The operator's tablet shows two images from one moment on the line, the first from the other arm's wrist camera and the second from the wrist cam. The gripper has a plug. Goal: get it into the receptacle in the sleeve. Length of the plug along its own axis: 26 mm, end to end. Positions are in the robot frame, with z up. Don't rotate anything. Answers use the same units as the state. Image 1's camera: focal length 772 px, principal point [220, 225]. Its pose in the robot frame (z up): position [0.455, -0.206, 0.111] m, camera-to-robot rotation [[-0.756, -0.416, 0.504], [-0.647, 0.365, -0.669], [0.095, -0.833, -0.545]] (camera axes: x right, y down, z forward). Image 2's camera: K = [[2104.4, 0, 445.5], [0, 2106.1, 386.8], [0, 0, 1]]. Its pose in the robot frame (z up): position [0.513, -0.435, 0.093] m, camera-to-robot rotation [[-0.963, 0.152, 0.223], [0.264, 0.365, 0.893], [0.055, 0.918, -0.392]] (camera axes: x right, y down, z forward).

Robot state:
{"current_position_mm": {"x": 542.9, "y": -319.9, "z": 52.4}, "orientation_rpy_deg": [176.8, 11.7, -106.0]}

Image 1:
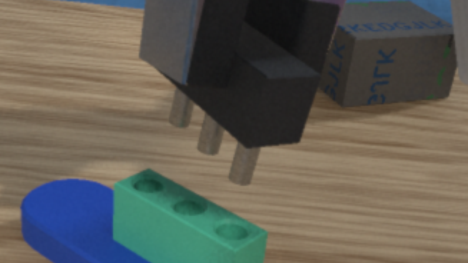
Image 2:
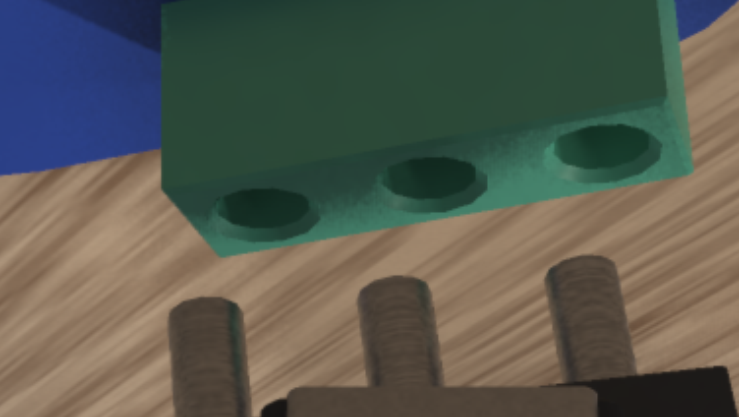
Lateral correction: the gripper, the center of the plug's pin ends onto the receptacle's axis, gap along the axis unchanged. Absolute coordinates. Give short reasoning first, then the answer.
Now at {"x": 542.9, "y": -319.9, "z": 52.4}
Move by {"x": -1.2, "y": 6.1, "z": 0.0}
x: 542.9 - 1.2 = 541.7
y: -319.9 + 6.1 = -313.8
z: 52.4 + 0.0 = 52.4
=> {"x": 541.7, "y": -313.8, "z": 52.4}
